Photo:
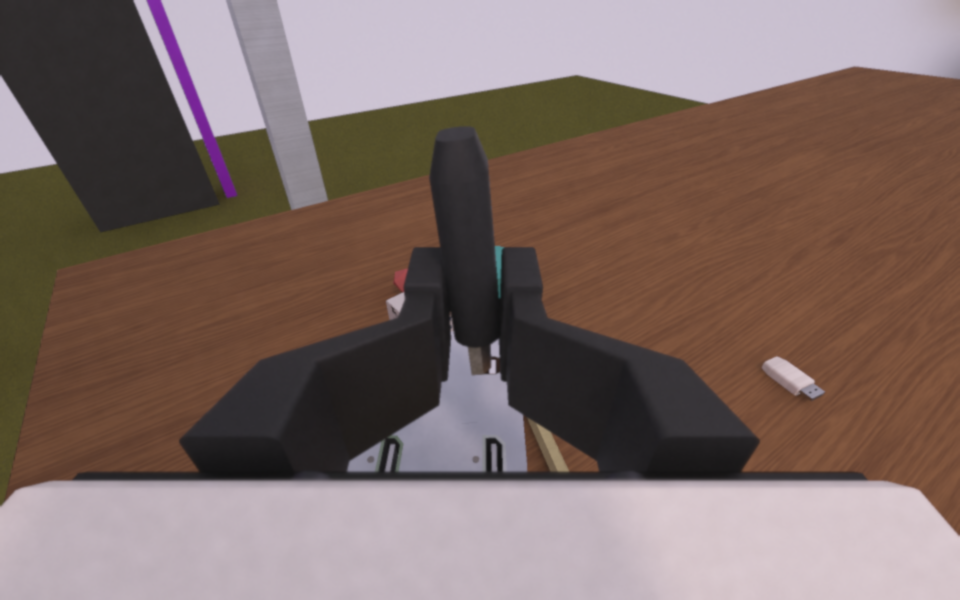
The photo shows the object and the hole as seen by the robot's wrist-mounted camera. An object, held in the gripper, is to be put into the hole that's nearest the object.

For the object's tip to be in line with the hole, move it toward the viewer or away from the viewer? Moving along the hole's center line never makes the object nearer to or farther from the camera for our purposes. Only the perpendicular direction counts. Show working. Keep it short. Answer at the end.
Leading end at [481, 355], hole at [494, 459]
Gap along the axis ≈ 38.9 mm
Pushed straight in, it lands at [483, 450]
Its miss has a component of 9.5 px away from the viewer
Scale that way ≈ 3.13 px/mm
Offset = 9.5 / 3.13 = 3.0 mm
So: toward
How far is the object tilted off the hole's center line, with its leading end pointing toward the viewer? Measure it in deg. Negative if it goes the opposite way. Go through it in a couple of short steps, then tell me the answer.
If it were straight, the object would be seen about 45° from end-on
It's seen about 50° from end-on
Its upper end leans 50 - 45 = 5° away from the viewer, so its leading end points toward the viewer
So: +5
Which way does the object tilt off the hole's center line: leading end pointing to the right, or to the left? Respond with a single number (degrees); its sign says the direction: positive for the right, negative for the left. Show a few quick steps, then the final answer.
Leading end at [481, 355]
30 mm back along its center line: [467, 238]
If it were straight, that would be at [479, 243]
The difference has a component of 11.7 px to the left
At about 5.14 px/mm, that's 11.7 / 5.14 = 2.3 mm
Its upper end leans asin(2.3 / 30) = 4° that way, so its leading end points to the right
So: +4
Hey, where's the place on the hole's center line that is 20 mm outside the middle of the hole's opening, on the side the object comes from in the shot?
[494, 416]
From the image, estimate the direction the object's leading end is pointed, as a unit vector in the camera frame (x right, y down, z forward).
[0.09, 0.84, 0.54]
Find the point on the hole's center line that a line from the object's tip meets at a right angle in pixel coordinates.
[494, 364]
